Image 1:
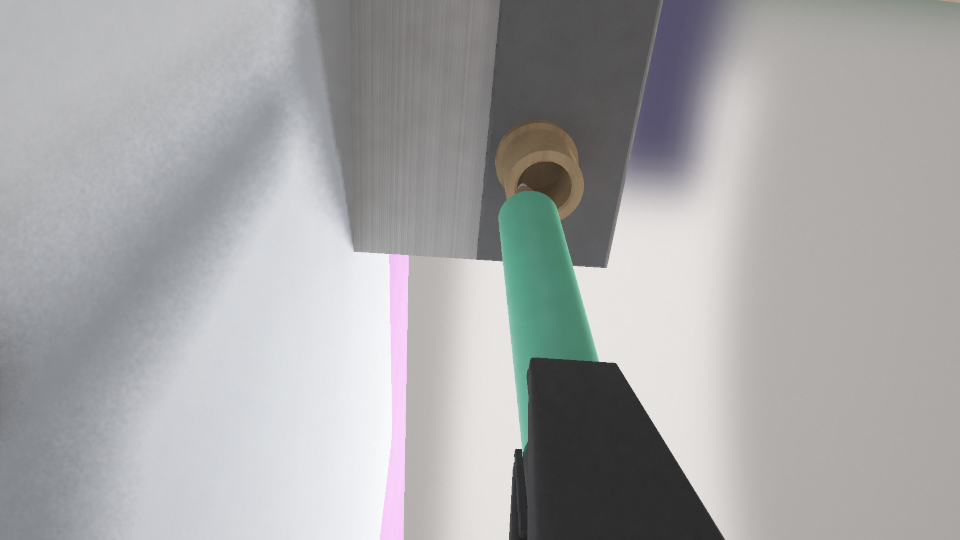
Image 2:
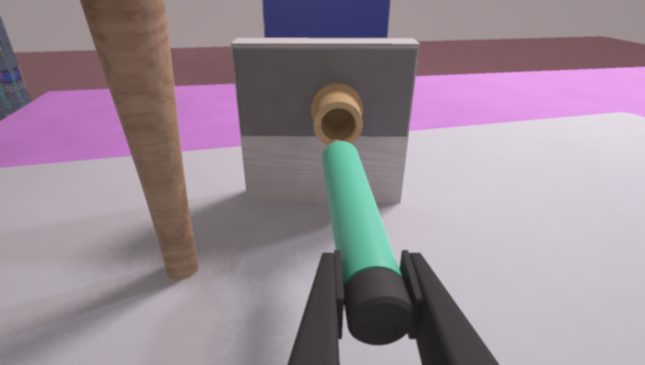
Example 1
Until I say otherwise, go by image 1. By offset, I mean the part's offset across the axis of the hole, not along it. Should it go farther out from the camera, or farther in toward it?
Farther out from the camera, 3.7 mm.

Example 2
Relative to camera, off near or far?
Near

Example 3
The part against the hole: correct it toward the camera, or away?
away

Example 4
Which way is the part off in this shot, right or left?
It's off to the left.

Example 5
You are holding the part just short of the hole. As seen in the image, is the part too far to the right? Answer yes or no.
No

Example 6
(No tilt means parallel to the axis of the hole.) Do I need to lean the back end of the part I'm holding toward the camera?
Yes.

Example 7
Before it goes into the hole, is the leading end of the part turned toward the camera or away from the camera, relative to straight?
toward
